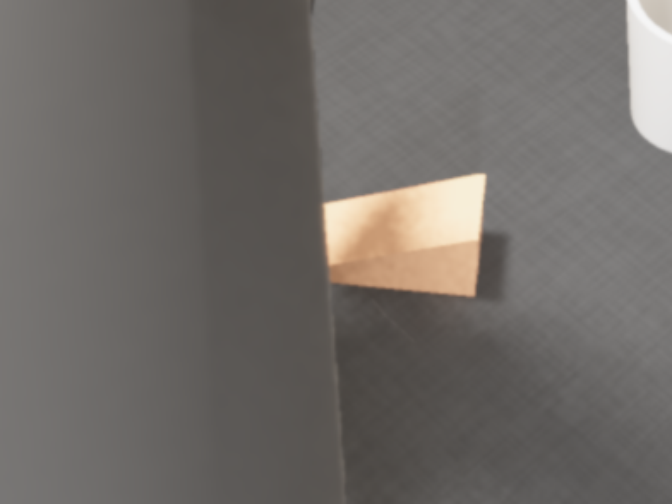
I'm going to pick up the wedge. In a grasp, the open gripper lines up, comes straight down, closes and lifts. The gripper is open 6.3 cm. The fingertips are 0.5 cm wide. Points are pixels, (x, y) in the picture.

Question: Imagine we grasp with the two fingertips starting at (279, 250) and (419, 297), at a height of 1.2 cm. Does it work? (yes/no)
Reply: no
